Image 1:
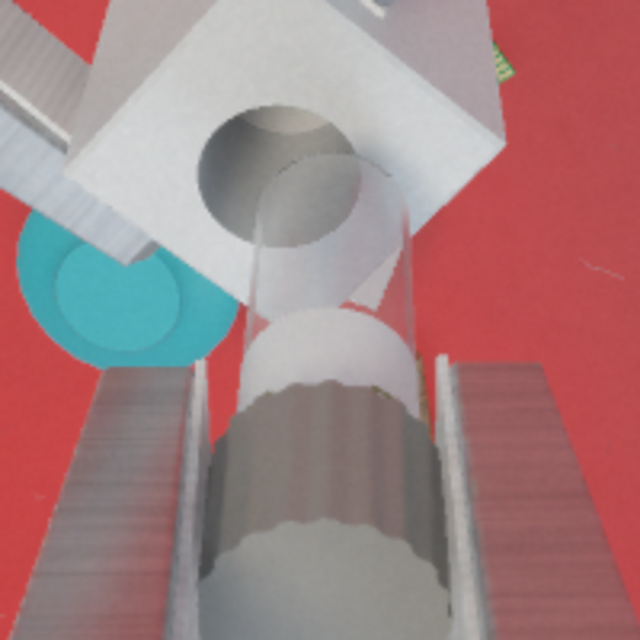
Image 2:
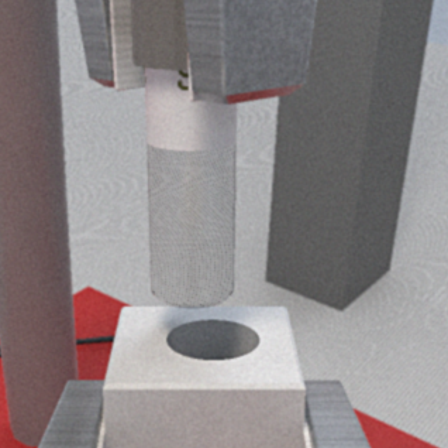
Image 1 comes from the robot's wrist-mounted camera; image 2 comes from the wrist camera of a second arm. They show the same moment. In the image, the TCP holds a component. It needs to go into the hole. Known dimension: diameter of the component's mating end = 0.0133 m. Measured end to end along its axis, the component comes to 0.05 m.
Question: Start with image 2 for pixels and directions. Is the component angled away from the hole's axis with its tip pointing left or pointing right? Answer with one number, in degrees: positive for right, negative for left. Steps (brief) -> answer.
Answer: Tip at (192, 293)
20 mm back along its center line: (191, 170)
If it were straight, that would be at (191, 170)
The difference has a component of 0.0 px left
At about 6.65 px/mm, that's 0.0 / 6.65 = 0.0 mm
Its back end leans asin(0.0 / 20) = 0° that way
So: 0

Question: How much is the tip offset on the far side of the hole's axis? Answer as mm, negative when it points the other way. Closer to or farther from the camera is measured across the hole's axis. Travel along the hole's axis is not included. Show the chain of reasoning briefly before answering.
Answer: Image 2: tip at (192, 293), hole at (213, 339)
Image 1: tip at (333, 213), hole at (278, 178)
Let g be the gap along the axis, d the offset away from image 2's camera, and s the offset to the right in image 2
s ≈ -3.3 mm
In image 2 it looks 7.2 mm out along the axis: 0.9 g + 0.43 d + 0.01 s = 7.2
In image 1 it looks 5.0 mm across the axis (right is positive): 0.81 d - 0.59 s = 5.0
Solving: g = 6.2 mm, d = 3.8 mm
So: 3.8

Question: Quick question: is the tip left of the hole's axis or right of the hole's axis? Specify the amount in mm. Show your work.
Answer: Tip at (192, 293), hole at (213, 339)
Gap along the axis ≈ 6.2 mm
Pushed straight in, it lands at (192, 328)
Its miss has a component of 20.4 px left
Scale that way ≈ 6.25 px/mm
Offset = 20.4 / 6.25 = 3.3 mm
So: 3.3 mm left
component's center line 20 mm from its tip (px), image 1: (329, 347)
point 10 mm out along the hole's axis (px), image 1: (274, 236)
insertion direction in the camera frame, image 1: [0.02, -0.49, 0.87]
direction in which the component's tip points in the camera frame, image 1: [0.02, -0.49, 0.87]
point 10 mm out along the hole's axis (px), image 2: (213, 279)
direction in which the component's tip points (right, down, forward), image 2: [0.00, 0.93, 0.37]
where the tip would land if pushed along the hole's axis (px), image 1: (334, 178)
